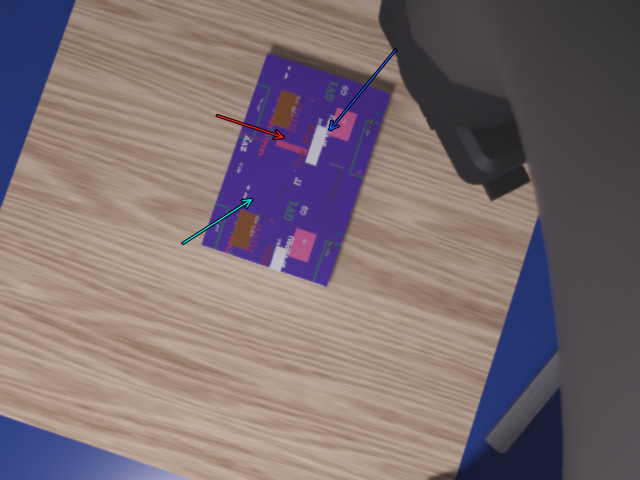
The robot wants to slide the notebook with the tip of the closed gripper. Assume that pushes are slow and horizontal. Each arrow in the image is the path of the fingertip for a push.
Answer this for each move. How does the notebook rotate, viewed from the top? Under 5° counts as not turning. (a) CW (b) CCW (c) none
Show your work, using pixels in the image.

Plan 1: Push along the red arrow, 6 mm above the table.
Center of mass: [296, 170]
Path: [217, 115] to [282, 137]
Looking along the push, its line passes 19 mm left of the center of mass.
Pushing on the left turns it clockwise.
Answer: a
